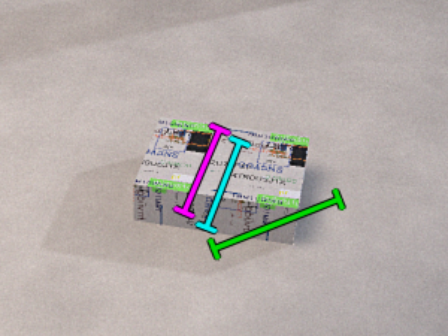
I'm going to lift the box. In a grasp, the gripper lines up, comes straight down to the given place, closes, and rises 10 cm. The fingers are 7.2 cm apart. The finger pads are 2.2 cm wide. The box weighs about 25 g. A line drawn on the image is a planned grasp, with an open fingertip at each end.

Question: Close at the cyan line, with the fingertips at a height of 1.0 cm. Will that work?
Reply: Yes.
